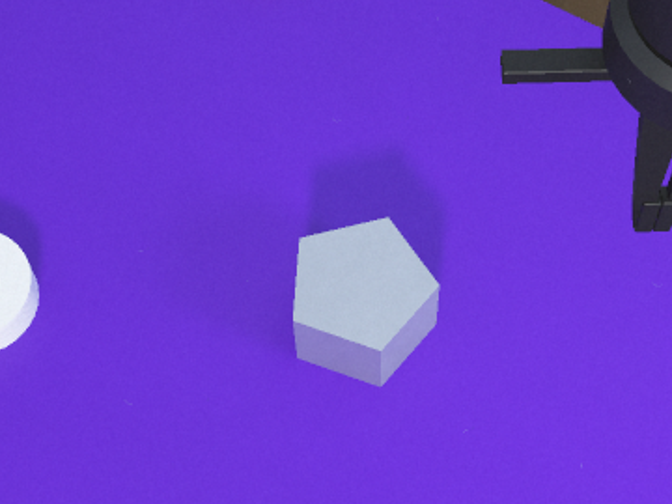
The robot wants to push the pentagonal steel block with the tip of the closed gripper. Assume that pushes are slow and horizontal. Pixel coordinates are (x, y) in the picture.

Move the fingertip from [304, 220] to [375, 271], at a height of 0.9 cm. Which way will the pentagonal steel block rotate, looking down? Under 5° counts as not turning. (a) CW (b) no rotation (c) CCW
a
